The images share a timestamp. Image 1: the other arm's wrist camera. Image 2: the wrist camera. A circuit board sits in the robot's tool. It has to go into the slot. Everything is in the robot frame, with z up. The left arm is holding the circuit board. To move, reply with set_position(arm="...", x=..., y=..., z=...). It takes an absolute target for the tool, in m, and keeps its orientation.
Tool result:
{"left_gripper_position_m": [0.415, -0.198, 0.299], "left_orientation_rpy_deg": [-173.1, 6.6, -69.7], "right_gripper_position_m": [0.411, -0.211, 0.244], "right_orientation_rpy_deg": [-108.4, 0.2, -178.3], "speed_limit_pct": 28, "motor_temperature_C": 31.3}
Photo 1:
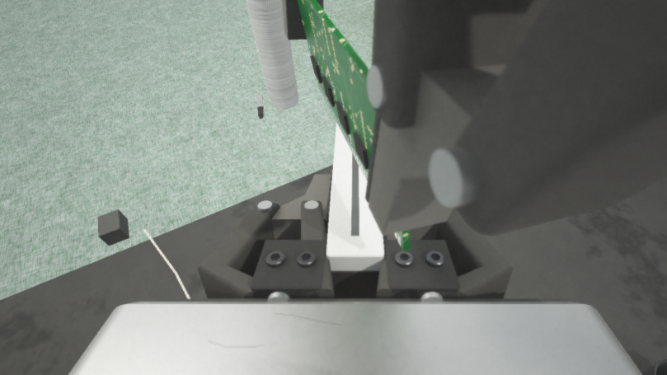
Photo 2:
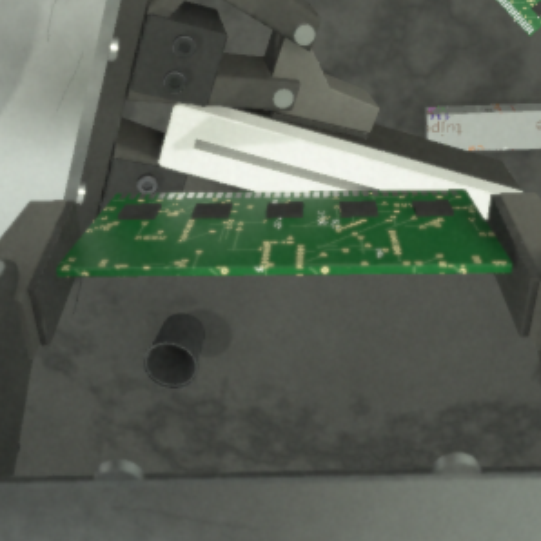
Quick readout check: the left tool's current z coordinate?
0.299

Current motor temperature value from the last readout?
31.3 C
